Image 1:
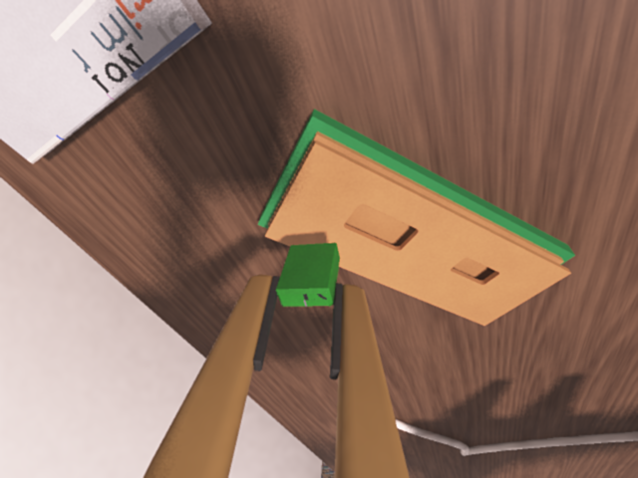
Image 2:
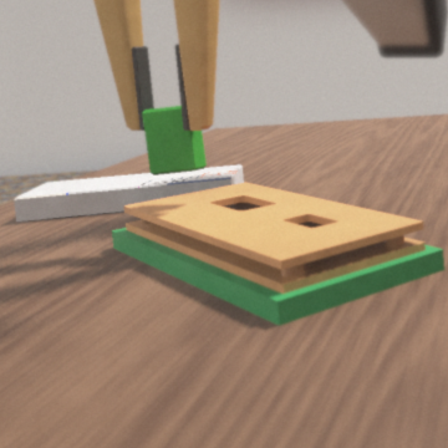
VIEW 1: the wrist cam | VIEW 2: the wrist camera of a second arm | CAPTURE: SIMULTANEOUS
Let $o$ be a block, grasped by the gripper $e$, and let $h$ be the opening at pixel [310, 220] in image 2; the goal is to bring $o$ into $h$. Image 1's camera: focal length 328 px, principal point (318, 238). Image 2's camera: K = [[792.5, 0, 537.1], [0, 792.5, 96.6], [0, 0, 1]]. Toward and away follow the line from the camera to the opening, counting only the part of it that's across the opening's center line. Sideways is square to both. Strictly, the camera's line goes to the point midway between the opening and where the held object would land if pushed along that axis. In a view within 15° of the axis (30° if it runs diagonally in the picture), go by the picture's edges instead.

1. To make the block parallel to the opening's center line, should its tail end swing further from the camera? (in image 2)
no
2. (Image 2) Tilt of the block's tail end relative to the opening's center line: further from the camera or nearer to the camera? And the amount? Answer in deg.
further, 4.9 deg
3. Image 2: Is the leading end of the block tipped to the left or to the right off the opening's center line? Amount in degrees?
right, 1.8 deg
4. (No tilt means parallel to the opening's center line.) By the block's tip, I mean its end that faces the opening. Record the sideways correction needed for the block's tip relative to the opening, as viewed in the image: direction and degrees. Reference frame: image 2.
Left, 1.8°
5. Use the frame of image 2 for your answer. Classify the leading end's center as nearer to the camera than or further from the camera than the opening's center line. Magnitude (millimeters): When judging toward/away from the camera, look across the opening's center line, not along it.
further, 48.3 mm
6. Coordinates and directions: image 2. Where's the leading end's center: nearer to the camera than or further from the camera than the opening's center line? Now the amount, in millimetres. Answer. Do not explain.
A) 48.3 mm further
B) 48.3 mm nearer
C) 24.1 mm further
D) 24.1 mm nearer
A
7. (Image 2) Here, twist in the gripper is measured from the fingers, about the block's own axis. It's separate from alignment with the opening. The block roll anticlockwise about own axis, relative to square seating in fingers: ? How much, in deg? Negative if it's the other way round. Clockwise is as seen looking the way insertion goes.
16.9
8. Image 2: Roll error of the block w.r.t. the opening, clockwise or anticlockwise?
anticlockwise
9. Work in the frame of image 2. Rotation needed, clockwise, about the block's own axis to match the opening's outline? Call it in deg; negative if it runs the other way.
39.0
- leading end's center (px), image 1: (315, 250)
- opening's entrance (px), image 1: (474, 271)
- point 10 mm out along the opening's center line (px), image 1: (483, 293)
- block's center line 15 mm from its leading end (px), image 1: (307, 285)
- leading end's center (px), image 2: (179, 172)
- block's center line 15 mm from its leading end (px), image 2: (172, 123)
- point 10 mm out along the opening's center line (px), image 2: (307, 184)
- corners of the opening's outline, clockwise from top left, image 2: (281, 220), (308, 213), (340, 221), (312, 228)
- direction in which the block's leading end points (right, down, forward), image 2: [0.12, 0.99, 0.03]
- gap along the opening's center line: 9.8 mm
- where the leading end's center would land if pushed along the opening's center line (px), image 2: (182, 203)
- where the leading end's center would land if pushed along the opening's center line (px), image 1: (318, 229)
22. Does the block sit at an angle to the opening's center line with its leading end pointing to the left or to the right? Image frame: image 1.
right
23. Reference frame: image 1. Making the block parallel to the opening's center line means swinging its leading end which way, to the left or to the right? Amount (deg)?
left, 3.6 deg
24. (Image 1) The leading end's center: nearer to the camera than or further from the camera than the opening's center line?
nearer
